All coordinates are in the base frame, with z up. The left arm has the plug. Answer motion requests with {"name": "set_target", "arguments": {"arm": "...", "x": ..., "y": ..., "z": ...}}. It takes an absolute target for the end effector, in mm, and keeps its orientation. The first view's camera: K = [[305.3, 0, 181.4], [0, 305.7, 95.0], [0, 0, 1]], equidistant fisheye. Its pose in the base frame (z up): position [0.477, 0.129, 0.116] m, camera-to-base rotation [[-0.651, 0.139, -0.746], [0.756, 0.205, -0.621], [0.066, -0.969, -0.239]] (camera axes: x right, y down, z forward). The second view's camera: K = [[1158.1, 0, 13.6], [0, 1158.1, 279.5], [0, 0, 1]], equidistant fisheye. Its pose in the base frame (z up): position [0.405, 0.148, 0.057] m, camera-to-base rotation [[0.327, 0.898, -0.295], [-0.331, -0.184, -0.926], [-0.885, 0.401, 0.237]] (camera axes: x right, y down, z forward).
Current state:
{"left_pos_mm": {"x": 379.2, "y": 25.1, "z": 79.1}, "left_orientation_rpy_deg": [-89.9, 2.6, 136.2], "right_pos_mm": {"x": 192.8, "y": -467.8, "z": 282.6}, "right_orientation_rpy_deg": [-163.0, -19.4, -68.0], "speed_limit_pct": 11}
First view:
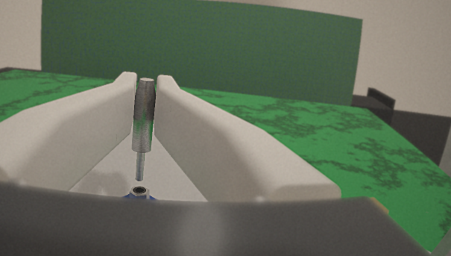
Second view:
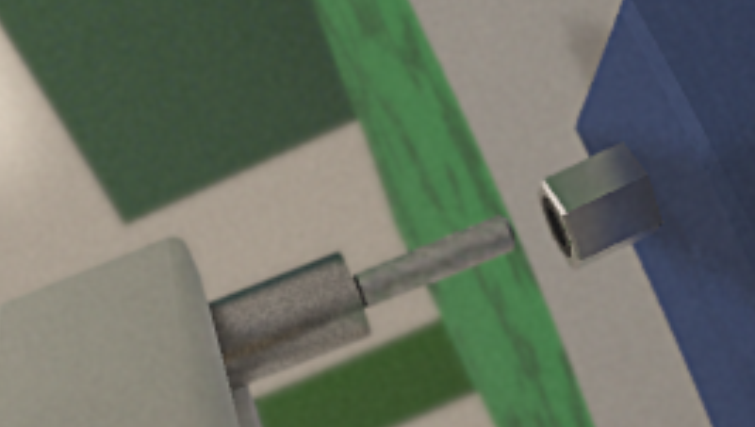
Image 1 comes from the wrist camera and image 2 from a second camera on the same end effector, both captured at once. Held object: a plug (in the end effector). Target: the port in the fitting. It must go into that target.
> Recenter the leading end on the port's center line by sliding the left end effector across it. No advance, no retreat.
{"name": "set_target", "arguments": {"arm": "left", "x": 381.3, "y": 27.7, "z": 79.1}}
